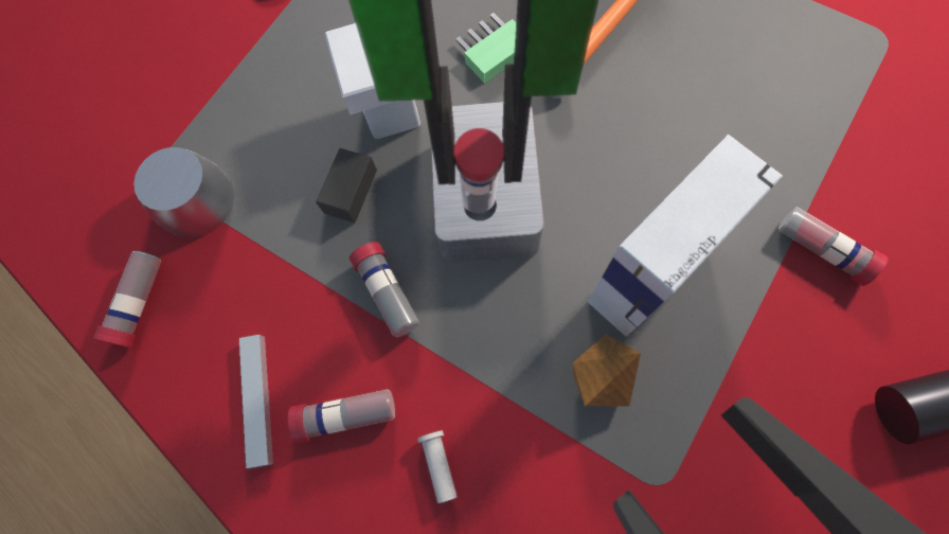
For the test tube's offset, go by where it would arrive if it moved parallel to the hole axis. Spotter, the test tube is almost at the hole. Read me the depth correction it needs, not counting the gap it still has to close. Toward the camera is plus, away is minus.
-9 mm

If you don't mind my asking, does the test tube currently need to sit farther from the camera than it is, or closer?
farther

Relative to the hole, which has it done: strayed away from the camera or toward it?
toward

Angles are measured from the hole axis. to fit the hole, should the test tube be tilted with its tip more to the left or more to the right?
right

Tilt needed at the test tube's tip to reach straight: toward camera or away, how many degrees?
Toward, 3.9°
